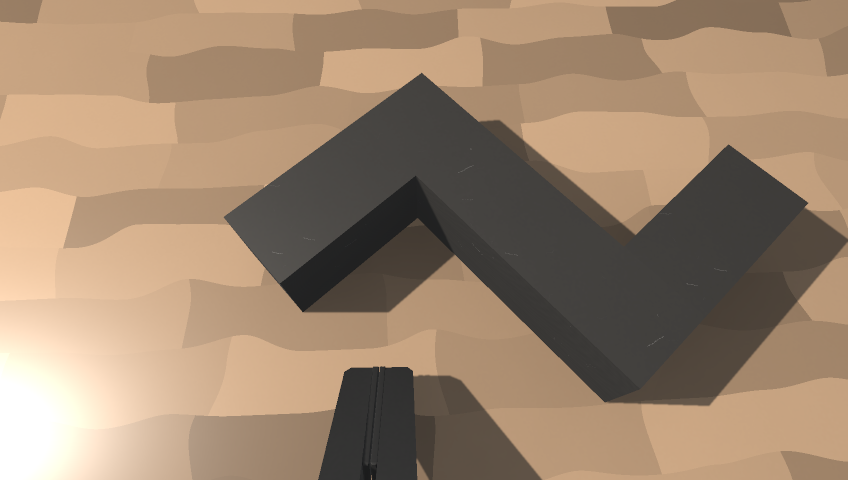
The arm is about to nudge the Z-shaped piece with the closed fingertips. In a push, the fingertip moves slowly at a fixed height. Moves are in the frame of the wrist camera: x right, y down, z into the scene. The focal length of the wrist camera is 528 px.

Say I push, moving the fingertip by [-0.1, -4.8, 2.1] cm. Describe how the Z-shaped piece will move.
It slides, and turns clockwise by about 20° (seen from above).

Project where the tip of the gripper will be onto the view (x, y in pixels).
[381, 165]

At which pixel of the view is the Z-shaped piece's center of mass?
[509, 230]
